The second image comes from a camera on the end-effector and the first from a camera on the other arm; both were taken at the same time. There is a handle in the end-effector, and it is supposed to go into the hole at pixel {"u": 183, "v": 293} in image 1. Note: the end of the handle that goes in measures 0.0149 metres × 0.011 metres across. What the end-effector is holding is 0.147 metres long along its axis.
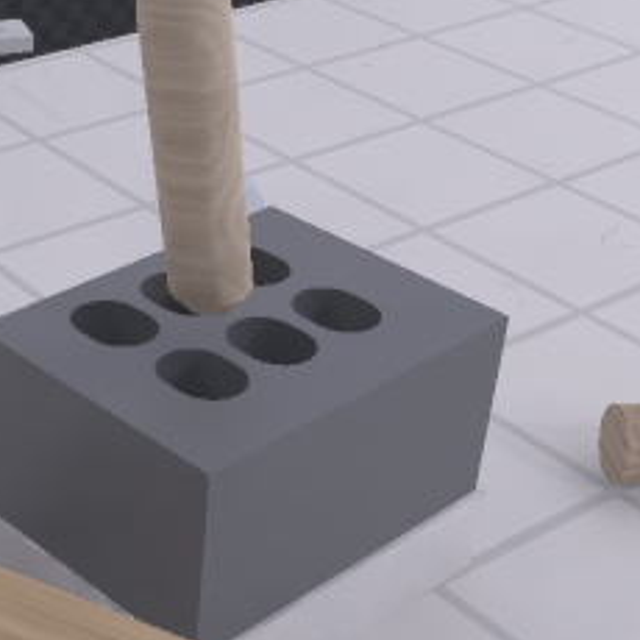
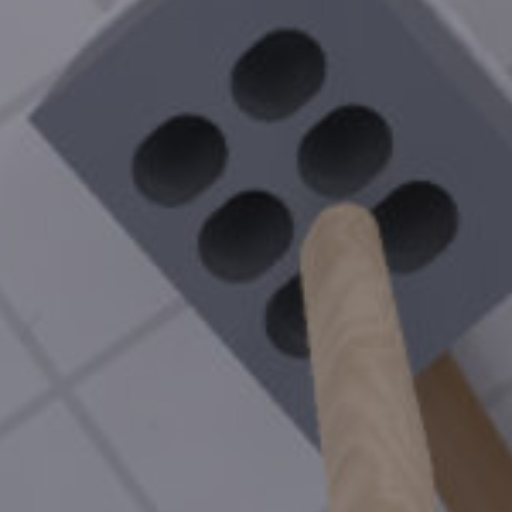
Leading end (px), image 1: (211,303)
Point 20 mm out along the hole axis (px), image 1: (189,194)
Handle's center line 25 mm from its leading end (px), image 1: (200,182)
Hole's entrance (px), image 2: (245,236)
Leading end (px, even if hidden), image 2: (336,231)
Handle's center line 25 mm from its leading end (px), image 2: (353,328)
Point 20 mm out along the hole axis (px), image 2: (233,292)
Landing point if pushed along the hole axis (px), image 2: (337,214)
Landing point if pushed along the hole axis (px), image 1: (209,336)
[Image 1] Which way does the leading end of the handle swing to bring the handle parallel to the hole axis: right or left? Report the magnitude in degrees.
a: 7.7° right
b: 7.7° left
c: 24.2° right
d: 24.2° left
b
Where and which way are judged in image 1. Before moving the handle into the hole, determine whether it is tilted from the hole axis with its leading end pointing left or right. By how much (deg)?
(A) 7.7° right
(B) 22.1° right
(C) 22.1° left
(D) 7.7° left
A
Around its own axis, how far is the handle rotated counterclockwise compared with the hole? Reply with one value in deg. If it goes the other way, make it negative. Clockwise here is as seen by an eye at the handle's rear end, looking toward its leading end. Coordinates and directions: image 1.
23.7
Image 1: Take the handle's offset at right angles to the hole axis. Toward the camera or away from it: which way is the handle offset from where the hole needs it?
Toward
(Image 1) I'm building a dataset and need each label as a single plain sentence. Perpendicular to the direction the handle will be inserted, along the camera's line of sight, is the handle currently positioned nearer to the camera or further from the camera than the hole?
It is positioned nearer to the camera.
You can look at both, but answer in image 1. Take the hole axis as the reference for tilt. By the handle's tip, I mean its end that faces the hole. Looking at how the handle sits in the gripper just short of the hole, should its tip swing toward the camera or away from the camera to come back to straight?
Its tip should swing 7.8° toward the camera.
